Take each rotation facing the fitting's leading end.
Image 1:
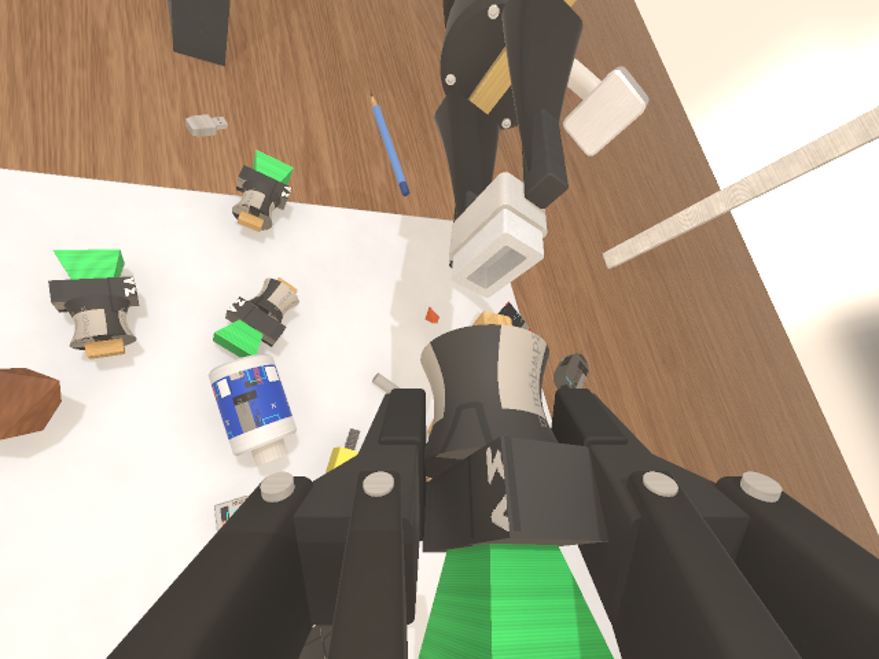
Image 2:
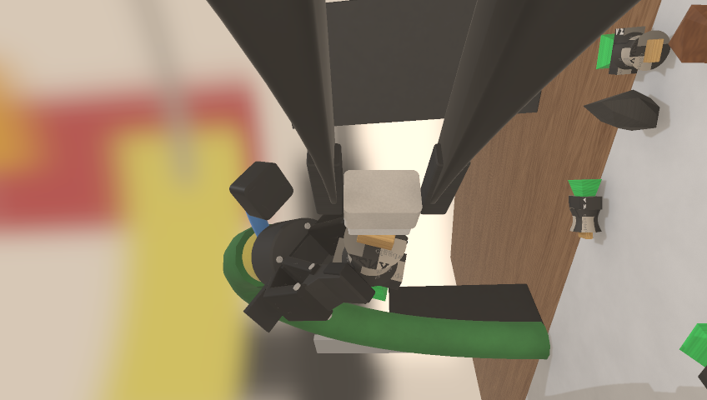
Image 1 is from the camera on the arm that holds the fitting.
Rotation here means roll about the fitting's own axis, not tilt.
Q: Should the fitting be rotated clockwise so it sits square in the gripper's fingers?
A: yes

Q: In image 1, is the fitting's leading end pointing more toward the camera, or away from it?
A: away

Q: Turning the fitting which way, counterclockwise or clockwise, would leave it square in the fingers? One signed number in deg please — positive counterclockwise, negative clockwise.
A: -20
